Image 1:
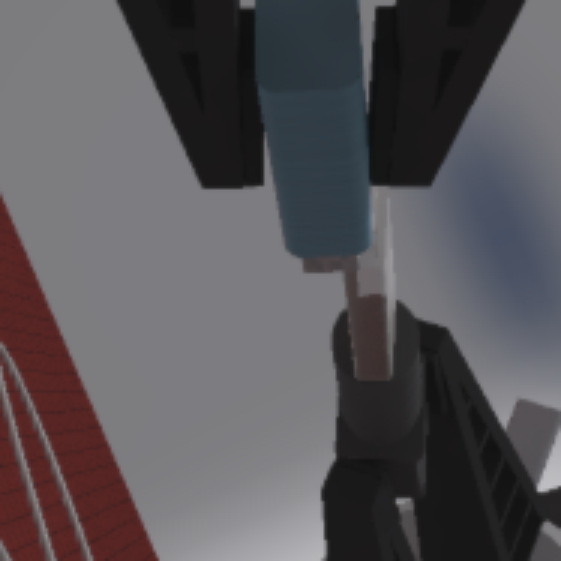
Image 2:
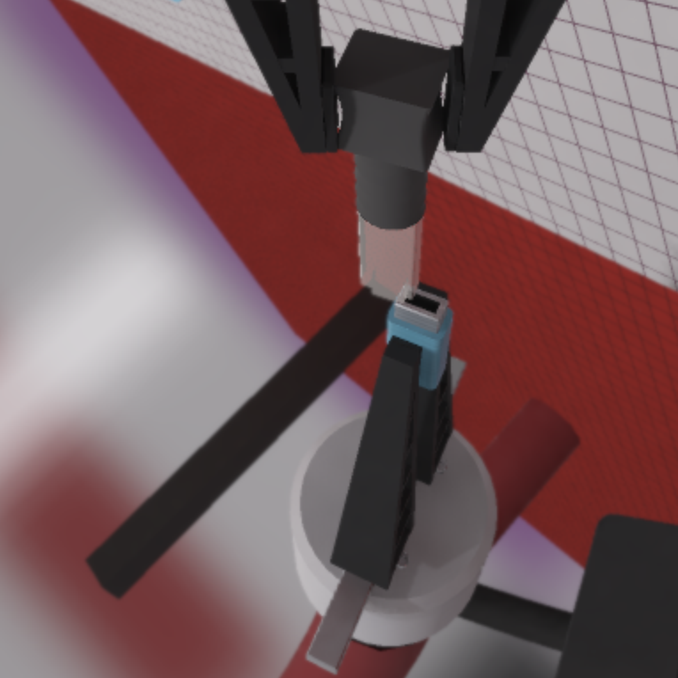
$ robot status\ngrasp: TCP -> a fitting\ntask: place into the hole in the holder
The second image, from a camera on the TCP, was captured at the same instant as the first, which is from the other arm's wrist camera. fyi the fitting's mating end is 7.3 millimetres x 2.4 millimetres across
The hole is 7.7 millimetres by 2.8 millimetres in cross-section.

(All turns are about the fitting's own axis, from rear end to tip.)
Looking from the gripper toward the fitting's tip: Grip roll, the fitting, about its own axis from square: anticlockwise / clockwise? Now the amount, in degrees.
Clockwise, 19°
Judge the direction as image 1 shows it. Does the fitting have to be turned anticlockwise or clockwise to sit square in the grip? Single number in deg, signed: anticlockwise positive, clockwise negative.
-19
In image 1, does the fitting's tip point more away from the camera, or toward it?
Toward
